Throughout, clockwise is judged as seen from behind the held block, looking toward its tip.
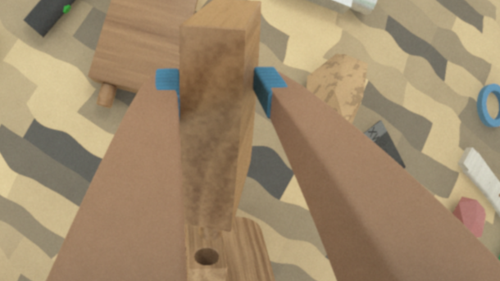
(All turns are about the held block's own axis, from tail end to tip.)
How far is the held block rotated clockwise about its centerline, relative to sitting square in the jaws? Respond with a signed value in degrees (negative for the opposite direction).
+18.2

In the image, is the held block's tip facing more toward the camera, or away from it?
Away

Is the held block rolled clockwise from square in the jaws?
Yes
